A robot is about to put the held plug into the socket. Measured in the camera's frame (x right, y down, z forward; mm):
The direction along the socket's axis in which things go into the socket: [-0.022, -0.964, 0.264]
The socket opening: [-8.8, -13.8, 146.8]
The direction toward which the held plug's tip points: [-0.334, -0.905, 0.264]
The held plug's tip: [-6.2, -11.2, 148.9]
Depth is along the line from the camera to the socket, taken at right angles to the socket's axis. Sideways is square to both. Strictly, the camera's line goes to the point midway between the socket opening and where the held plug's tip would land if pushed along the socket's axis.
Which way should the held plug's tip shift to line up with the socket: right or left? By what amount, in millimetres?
Left, 2.7 mm

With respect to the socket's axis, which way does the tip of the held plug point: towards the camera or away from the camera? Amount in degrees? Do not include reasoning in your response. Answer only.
Away, 2°

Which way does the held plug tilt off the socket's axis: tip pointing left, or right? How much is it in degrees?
Left, 18°

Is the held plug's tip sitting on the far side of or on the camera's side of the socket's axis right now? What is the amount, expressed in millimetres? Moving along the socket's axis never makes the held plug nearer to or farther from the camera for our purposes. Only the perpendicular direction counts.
Far side, 2.6 mm
